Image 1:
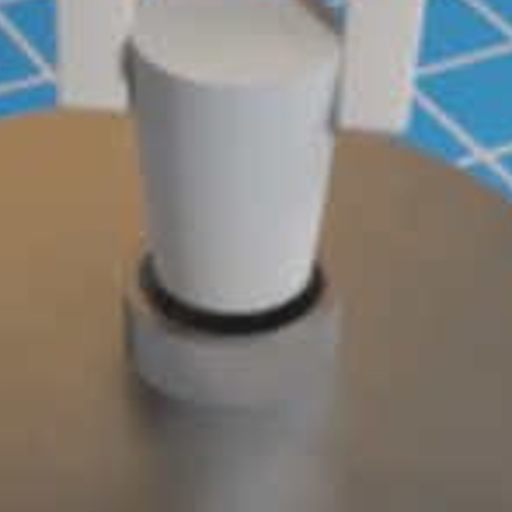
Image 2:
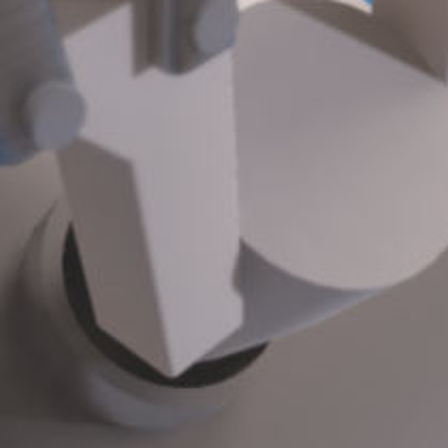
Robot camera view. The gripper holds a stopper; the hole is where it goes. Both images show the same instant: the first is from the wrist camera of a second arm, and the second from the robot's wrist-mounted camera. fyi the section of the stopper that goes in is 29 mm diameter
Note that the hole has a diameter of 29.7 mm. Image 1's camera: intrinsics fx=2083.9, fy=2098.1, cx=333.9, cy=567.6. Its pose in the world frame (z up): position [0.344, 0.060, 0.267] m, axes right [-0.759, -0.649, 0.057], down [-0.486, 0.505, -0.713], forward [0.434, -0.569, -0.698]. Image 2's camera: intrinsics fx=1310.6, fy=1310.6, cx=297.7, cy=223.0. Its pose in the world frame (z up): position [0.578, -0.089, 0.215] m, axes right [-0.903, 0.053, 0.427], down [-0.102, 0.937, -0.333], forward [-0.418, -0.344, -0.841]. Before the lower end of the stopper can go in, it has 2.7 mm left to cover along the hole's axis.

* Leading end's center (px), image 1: [232, 263]
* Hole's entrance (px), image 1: [231, 278]
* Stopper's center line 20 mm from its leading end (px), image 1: [234, 155]
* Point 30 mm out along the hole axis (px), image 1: [236, 113]
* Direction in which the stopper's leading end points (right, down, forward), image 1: [-0.05, 0.71, 0.70]
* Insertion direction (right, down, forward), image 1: [-0.06, 0.71, 0.70]
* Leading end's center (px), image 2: [184, 264]
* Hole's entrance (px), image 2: [177, 272]
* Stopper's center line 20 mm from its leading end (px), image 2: [248, 210]
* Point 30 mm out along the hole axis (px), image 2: [276, 187]
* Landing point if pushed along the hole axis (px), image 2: [176, 271]
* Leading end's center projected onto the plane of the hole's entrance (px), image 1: [231, 277]
